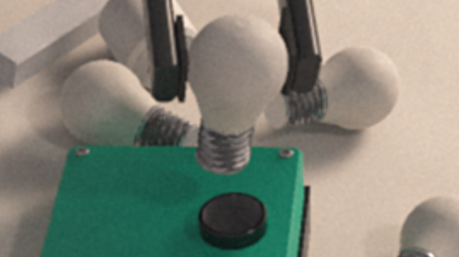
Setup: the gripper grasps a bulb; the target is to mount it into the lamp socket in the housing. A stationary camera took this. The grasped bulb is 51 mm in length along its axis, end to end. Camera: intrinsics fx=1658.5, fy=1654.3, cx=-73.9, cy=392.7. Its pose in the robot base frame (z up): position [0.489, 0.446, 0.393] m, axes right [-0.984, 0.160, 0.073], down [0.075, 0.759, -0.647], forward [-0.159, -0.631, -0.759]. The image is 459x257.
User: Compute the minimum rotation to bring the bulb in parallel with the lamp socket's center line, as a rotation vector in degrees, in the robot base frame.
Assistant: [2, 9, 0]
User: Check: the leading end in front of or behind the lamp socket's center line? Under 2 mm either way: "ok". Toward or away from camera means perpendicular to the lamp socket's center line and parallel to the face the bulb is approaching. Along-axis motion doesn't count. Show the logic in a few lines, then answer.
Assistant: Leading end at [221, 159], lamp socket at [232, 213]
Gap along the axis ≈ 11.9 mm
Pushed straight in, it lands at [223, 188]
Its miss has a component of 25.8 px away from the viewer
Scale that way ≈ 2.05 px/mm
Offset = 25.8 / 2.05 = 12.6 mm
Answer: behind
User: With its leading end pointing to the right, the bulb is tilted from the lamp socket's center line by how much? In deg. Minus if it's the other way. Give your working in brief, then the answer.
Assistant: Leading end at [221, 159]
50 mm back along its center line: [242, 25]
If it were straight, that would be at [214, 26]
The difference has a component of 28.6 px to the right
At about 3.47 px/mm, that's 28.6 / 3.47 = 8.2 mm
Its back end leans asin(8.2 / 50) = 9° that way, so its leading end points to the left
Answer: -9
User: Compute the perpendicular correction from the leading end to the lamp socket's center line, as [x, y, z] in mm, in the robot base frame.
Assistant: [0.9, 12.7, 1.0]
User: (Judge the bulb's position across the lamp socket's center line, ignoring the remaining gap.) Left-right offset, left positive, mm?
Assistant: 2.3 mm
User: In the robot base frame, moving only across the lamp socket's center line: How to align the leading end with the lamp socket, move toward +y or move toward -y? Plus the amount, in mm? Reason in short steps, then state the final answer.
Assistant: Move to the right ≈ 2.3 mm, along [-0.94, 0.23, 0.25]
Move away from the viewer ≈ -12.6 mm, along [-0.25, -0.97, -0.03]
y: 2.3 × 0.23 + -12.6 × -0.97 = 12.8 mm
Answer: +y, 12.8 mm
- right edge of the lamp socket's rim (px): [262, 211]
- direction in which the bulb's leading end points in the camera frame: [0.01, 0.68, 0.73]
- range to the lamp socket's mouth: 53.4 cm
